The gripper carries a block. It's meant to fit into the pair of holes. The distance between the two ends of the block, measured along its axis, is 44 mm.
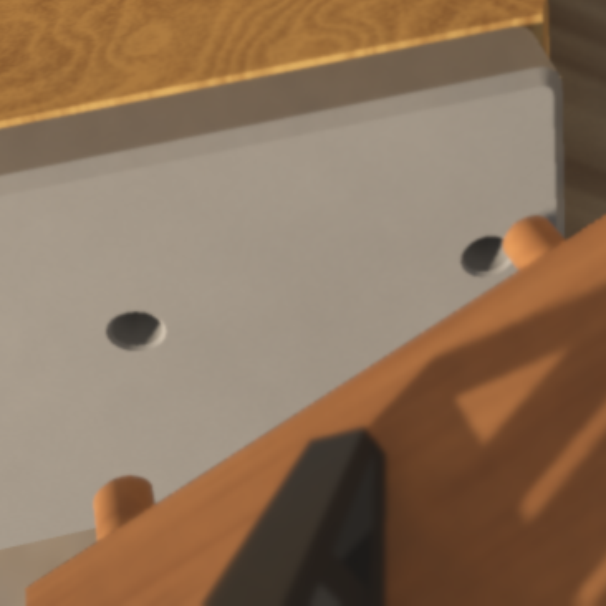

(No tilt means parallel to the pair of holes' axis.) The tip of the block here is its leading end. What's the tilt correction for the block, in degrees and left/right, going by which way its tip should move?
13° right

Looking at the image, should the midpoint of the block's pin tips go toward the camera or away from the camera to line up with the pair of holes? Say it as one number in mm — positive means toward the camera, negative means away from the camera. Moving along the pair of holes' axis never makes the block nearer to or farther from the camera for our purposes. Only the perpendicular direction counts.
-12.3

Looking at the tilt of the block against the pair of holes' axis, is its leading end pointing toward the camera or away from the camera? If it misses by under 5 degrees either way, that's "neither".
neither

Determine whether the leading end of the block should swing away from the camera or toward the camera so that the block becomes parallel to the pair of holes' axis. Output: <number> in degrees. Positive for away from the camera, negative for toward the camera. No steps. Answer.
-1

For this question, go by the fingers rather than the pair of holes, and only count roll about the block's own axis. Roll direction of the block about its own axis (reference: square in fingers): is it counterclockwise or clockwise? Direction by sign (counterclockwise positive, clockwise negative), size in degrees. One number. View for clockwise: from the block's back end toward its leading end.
1

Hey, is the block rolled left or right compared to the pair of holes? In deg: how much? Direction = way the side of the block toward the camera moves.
left, 15 degrees

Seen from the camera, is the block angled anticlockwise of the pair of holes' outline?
Yes

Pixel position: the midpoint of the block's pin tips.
[327, 359]

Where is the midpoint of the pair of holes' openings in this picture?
[314, 293]

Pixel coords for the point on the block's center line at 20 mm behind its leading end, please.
[408, 547]

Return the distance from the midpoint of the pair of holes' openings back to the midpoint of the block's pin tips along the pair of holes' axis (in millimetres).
21.0 mm

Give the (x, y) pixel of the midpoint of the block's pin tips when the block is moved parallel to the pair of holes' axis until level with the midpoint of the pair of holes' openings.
[312, 218]

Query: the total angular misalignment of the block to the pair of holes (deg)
13 degrees
